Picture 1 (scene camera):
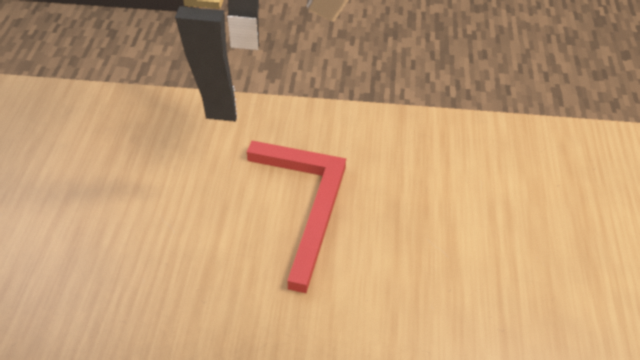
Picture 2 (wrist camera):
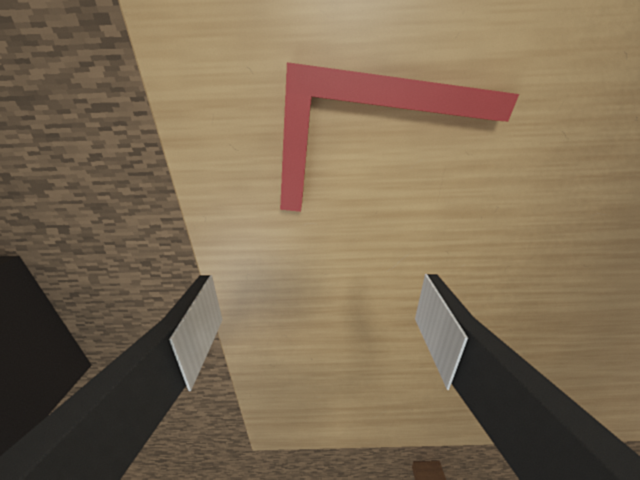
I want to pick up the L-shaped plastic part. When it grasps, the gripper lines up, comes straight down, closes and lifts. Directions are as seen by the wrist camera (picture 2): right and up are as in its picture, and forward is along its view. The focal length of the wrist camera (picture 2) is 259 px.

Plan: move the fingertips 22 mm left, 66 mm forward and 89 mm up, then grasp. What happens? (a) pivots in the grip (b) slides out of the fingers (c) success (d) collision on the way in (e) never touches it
c

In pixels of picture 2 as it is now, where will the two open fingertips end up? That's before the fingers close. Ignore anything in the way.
(223, 143) and (348, 142)

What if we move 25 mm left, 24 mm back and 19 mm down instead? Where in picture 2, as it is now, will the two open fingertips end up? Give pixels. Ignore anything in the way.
(108, 376) and (370, 374)

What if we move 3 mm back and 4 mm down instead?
(215, 310) and (422, 309)

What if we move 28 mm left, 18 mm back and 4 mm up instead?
(113, 298) and (357, 297)

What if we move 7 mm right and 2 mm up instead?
(235, 292) and (437, 291)

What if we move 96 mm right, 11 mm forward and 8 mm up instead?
(438, 276) and (619, 275)

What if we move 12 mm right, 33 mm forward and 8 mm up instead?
(263, 269) and (418, 269)

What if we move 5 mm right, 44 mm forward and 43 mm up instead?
(256, 207) and (399, 207)

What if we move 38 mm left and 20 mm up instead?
(124, 250) and (326, 249)
